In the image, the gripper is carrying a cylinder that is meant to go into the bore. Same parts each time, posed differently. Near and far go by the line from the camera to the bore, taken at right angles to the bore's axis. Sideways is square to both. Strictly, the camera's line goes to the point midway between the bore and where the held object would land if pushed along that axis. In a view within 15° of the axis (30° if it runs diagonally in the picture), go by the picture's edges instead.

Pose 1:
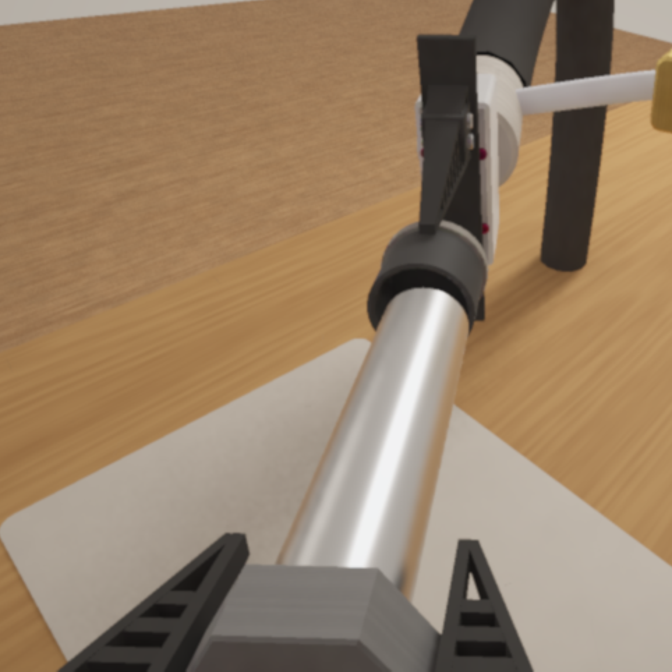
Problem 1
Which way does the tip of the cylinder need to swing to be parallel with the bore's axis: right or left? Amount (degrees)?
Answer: 0°
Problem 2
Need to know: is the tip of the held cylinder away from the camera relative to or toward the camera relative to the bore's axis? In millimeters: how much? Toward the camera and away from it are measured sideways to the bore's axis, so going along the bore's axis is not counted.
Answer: 3.6 mm toward
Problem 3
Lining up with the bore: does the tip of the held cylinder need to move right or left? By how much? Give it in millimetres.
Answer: 2.6 mm left
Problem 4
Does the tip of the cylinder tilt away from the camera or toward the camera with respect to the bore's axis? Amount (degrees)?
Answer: 0°
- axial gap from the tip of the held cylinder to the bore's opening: 11.5 mm

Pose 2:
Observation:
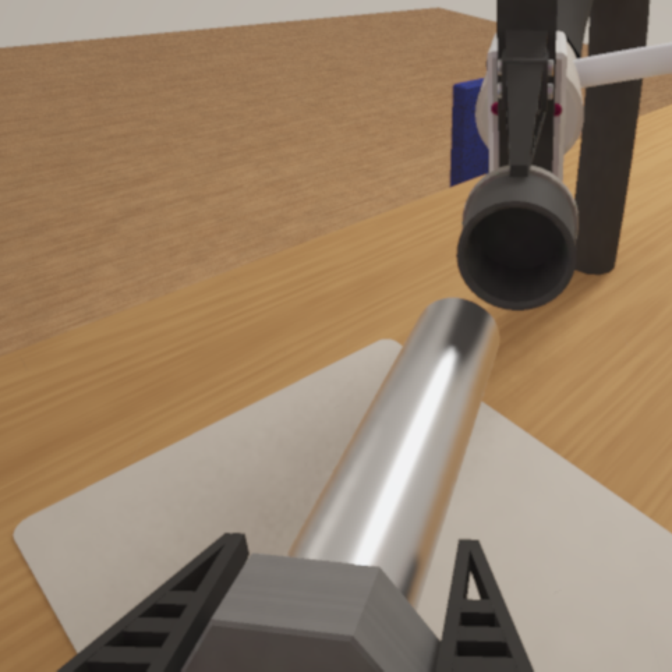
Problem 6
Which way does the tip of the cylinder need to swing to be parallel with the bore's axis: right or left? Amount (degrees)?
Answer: 5° left
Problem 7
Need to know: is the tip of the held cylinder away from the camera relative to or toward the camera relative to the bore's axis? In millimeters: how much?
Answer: 26.4 mm away
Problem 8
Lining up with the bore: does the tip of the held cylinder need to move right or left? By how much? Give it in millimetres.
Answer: 11.9 mm right
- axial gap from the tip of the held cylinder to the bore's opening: 1.3 mm

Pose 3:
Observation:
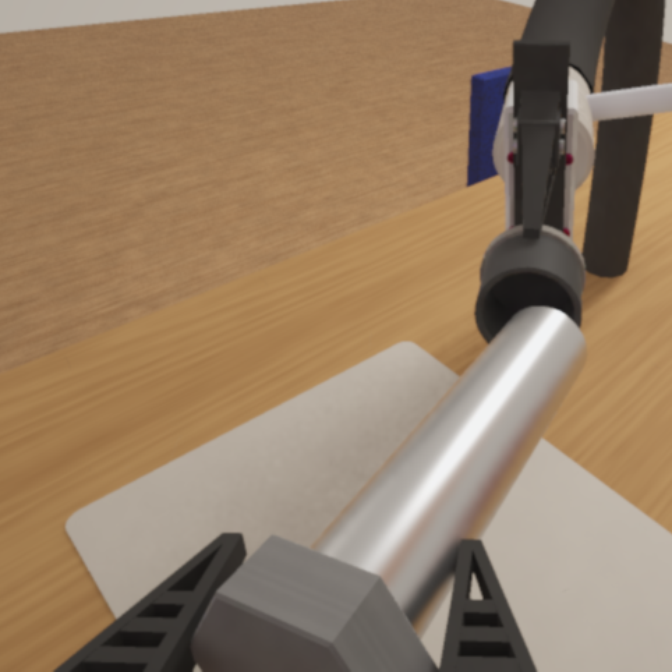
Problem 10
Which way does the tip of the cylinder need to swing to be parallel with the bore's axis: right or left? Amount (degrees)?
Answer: 19° left
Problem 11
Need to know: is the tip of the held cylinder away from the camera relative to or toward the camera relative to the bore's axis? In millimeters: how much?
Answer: 1.3 mm toward
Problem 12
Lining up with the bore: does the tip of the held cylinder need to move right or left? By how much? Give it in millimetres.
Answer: 5.8 mm left
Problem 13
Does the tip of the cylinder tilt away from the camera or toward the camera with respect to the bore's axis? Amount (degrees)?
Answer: 0°
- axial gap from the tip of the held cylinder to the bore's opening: 17.3 mm

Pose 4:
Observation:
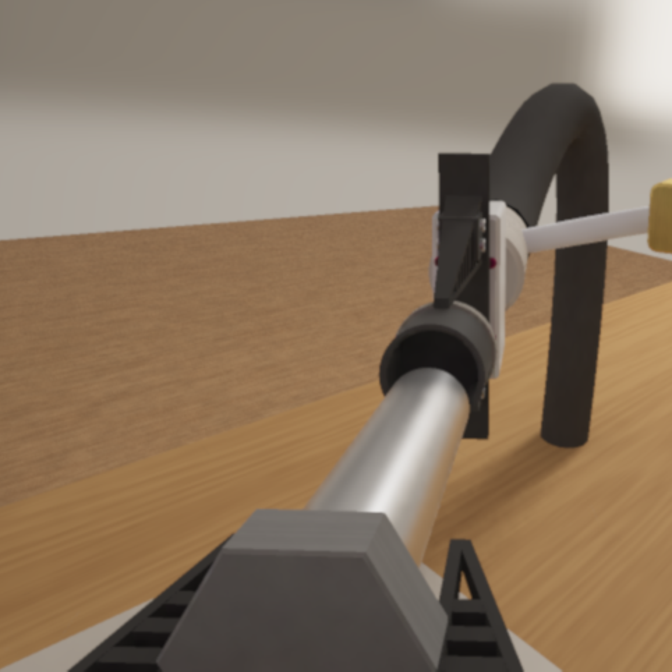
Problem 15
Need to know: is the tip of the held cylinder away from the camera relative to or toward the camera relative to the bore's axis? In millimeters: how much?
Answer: 5.7 mm away
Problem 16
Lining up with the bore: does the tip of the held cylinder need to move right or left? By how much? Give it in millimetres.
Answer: 3.4 mm left
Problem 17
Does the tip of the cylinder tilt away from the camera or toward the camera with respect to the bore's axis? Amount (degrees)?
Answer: 1° away
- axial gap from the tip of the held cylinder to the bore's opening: 9.2 mm

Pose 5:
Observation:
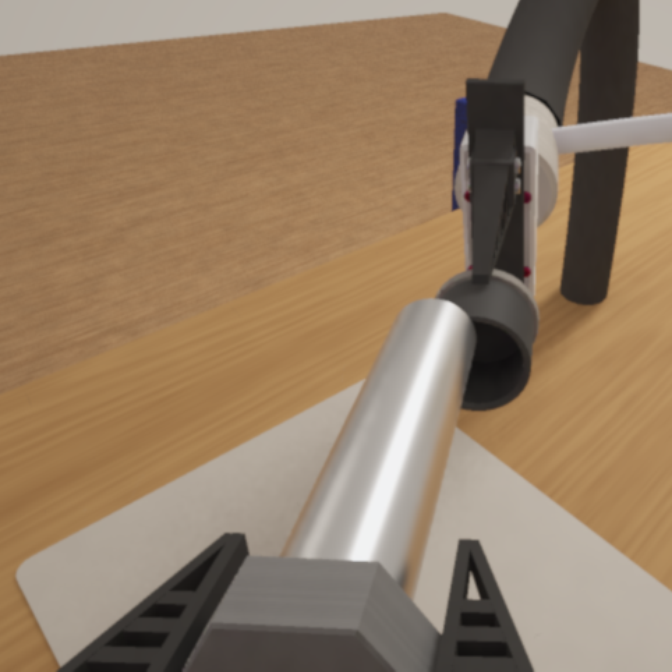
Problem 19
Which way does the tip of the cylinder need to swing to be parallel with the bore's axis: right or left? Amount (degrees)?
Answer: 1° left
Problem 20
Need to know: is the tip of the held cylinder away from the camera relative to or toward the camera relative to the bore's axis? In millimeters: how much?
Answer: 6.3 mm toward
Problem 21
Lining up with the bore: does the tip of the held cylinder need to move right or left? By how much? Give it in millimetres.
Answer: 13.5 mm right
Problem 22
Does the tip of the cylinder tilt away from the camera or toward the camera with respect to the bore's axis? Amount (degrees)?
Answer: 0°
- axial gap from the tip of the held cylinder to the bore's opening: 0.3 mm

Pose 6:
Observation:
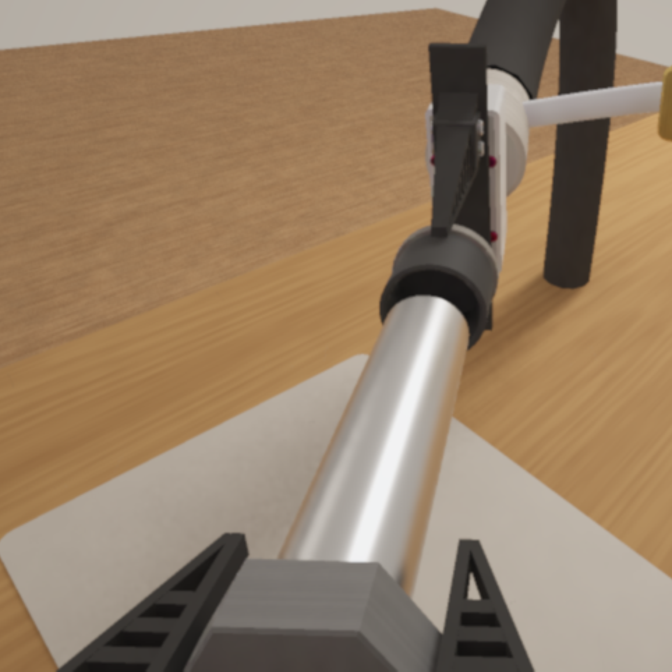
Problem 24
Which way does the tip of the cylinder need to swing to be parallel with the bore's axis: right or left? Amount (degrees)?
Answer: 0°
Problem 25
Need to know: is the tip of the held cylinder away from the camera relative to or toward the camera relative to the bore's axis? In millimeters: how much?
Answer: 0.0 mm
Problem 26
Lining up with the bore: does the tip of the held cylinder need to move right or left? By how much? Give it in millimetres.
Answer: 0.0 mm
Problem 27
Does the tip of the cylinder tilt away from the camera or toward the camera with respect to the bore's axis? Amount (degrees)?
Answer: 0°
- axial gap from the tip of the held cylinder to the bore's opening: 11.6 mm
